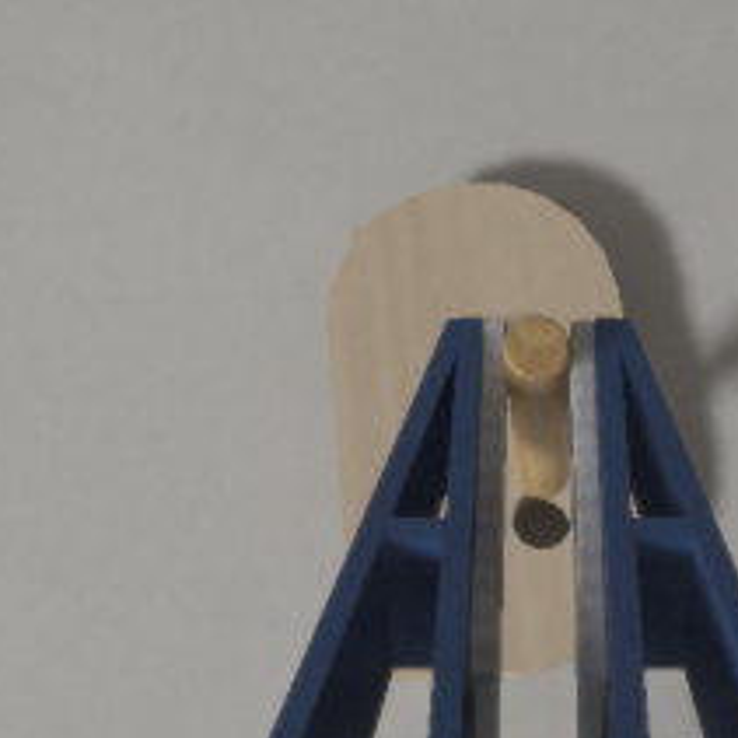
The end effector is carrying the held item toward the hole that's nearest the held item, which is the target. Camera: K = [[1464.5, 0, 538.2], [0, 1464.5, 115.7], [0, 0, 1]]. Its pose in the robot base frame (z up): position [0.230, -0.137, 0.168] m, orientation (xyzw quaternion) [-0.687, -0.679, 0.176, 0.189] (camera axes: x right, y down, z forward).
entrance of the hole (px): [541, 519]
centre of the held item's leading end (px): [543, 471]
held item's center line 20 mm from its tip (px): [539, 405]
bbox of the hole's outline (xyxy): [512, 489, 571, 549]
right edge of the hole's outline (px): [571, 519]
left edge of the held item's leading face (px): [515, 471]
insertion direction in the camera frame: [-0.01, 0.50, 0.87]
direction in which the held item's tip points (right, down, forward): [0.02, 0.51, 0.86]

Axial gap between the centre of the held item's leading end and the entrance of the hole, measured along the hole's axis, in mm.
Hard to tell from nearly end-on: probably 1 to 19 mm. A look from the side would help.
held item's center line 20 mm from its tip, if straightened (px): [546, 407]
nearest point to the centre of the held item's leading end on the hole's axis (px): [543, 488]
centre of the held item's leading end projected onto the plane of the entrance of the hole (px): [541, 502]

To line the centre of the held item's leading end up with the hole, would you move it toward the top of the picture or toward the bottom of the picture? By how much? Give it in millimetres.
1.8 mm down

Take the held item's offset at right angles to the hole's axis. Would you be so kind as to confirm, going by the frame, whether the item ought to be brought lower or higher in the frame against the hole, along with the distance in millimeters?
Lower, 1.8 mm

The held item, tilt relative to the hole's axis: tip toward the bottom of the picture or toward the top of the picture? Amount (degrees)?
0.5° down

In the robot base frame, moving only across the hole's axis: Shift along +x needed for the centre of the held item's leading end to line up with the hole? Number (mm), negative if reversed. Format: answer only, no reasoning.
1.8

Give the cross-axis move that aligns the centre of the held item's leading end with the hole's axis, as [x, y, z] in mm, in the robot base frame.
[1.8, 0.0, 0.0]

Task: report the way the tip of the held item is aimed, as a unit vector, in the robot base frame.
[0.01, 0.03, -1.00]

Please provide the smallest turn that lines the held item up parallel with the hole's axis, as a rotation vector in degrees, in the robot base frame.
[-2, 1, 0]

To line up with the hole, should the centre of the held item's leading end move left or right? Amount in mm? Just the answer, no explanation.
0.1 mm right
